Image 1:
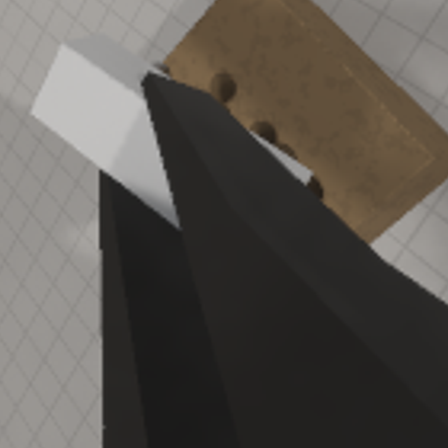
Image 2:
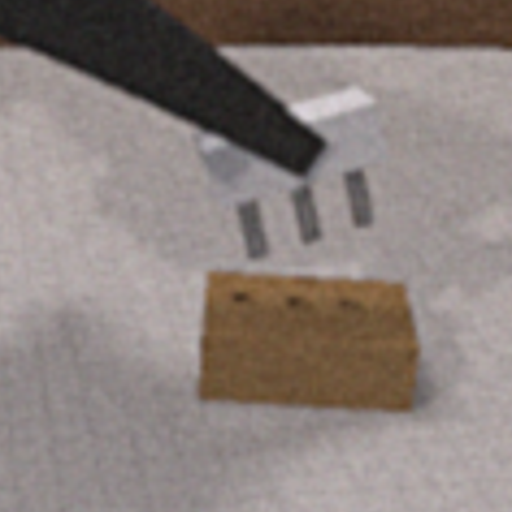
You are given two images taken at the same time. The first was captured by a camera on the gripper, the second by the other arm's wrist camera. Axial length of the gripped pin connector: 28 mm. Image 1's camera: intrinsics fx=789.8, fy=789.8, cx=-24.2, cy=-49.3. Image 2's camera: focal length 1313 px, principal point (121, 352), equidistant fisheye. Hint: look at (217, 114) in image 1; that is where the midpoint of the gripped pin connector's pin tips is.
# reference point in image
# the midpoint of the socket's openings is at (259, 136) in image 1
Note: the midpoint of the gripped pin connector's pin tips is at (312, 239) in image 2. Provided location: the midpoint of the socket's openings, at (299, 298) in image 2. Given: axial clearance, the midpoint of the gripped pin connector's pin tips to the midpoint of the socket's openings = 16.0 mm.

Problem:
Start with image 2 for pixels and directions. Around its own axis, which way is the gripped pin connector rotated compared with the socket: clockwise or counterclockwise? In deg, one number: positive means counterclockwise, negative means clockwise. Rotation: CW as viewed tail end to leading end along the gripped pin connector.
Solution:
12.8
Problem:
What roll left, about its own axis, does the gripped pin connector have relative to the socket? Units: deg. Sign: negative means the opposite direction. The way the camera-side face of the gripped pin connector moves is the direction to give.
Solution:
-12.8
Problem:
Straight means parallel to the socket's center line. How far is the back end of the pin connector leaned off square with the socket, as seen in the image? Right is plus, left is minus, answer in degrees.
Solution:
-16.4°
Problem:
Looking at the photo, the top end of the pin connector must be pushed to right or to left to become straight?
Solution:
right
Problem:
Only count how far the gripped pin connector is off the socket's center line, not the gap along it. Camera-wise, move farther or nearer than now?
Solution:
Farther
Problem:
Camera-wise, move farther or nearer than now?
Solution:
Farther
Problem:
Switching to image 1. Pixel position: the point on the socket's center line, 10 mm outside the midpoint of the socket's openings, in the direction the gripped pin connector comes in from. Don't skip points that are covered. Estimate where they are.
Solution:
(229, 135)
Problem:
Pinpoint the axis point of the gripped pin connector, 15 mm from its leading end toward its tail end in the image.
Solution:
(181, 131)
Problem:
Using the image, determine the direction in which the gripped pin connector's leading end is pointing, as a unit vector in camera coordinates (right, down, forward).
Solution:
[0.61, -0.02, 0.79]
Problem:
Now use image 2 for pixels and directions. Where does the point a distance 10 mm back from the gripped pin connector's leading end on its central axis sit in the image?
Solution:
(302, 197)
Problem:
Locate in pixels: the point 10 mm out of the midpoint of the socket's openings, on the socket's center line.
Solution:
(303, 258)
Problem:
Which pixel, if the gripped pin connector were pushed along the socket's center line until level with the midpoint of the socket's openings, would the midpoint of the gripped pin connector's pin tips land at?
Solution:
(306, 306)
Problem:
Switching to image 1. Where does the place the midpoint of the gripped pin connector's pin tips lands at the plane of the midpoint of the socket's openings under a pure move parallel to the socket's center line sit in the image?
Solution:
(267, 117)
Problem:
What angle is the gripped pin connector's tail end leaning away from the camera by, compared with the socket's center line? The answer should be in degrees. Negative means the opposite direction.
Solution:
-11.6
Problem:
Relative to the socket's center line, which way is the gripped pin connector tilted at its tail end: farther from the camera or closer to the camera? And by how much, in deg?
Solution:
11.6° closer
